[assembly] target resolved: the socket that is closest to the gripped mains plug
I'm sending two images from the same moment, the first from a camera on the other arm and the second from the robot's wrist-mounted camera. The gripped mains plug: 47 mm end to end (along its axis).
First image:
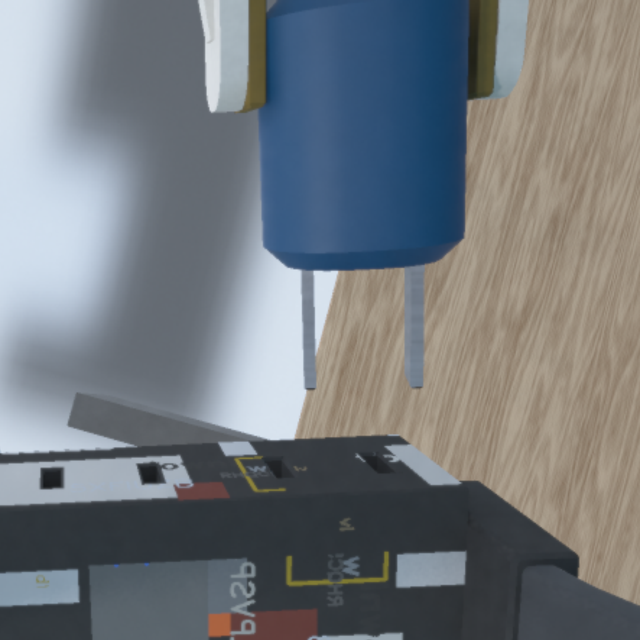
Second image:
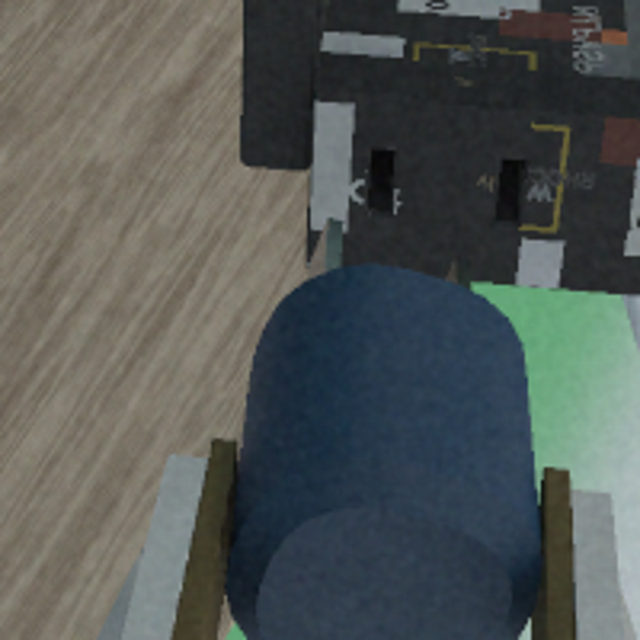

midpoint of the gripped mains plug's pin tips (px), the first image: (360, 383)
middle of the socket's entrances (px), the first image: (329, 464)
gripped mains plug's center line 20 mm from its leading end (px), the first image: (359, 228)
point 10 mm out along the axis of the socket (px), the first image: (330, 389)
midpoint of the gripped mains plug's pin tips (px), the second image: (388, 263)
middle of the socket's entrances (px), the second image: (445, 187)
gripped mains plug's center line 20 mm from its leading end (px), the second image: (386, 387)
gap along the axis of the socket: 10 mm
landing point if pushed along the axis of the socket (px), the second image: (394, 208)
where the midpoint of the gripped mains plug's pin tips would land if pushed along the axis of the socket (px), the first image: (359, 455)
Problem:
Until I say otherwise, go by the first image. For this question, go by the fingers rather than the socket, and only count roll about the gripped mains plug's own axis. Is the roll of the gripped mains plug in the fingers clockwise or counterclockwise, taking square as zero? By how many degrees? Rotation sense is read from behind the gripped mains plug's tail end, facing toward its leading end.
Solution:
15° clockwise
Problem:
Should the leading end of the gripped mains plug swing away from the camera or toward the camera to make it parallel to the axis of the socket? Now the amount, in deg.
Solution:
2° toward
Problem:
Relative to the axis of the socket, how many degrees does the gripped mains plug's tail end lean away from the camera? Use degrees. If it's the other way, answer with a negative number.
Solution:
-2
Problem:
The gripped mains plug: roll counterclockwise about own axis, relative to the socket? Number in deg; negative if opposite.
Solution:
-15
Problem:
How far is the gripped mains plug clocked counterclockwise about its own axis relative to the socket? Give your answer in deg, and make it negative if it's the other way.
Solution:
-15
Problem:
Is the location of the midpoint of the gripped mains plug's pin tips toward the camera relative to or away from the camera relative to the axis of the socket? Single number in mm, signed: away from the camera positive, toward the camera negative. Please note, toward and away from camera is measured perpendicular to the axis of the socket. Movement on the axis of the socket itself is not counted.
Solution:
4
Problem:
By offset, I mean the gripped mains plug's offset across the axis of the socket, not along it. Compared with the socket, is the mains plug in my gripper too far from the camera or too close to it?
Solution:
It's too far from the camera.
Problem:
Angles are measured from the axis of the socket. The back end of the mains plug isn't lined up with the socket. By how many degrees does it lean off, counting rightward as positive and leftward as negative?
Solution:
-2°
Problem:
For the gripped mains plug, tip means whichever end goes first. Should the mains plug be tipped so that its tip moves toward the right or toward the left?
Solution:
Its tip should move toward the left.
